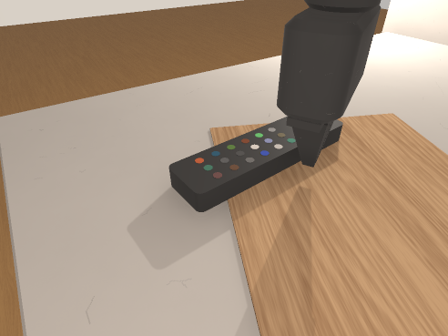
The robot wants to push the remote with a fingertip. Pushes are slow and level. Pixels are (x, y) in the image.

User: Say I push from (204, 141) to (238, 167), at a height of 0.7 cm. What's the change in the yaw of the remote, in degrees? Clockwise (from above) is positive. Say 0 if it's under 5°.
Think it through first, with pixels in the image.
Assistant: In the image, it goes mostly right.
The center of mass is at (264, 151).
The push's line passes below the center of mass.
Pushing right, below the center of mass, turns it counterclockwise.
Answer: -20
